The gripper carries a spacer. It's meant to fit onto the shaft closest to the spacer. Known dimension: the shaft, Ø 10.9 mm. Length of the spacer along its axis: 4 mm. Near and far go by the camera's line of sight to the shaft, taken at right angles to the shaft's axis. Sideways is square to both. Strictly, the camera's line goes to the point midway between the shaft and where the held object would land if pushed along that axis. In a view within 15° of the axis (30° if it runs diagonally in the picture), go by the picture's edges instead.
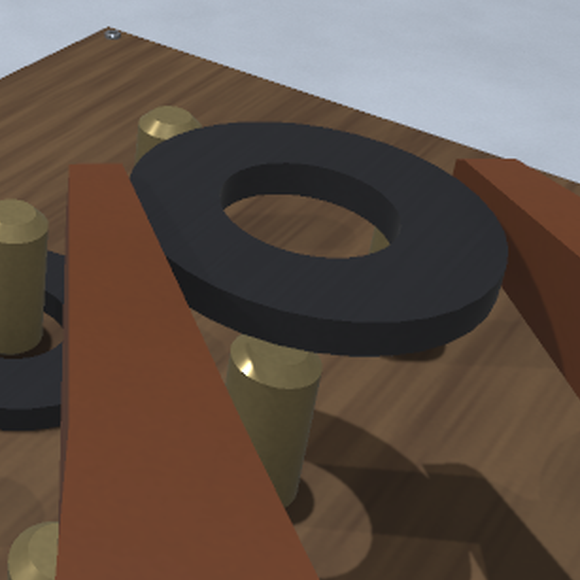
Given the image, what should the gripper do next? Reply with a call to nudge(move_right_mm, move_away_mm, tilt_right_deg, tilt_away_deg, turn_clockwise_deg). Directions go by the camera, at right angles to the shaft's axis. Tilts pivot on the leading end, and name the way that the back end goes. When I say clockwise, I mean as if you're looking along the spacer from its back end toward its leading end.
nudge(-0.5, 2.8, 0, 0, 0)
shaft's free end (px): [278, 345]
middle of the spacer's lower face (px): [302, 239]
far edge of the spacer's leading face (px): [317, 157]
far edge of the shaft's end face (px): [281, 328]
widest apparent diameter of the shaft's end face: 61 px
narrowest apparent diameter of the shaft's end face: 35 px
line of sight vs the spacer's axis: 57.1 degrees
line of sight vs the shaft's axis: 52.1 degrees
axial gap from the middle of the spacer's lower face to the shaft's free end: 17.7 mm
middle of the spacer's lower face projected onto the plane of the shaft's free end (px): [279, 360]
